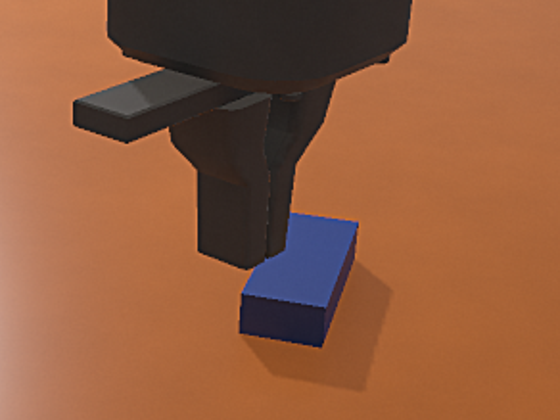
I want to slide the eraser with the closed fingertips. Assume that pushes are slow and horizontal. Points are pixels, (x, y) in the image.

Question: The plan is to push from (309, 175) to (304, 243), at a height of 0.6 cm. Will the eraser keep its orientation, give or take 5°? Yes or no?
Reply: Yes
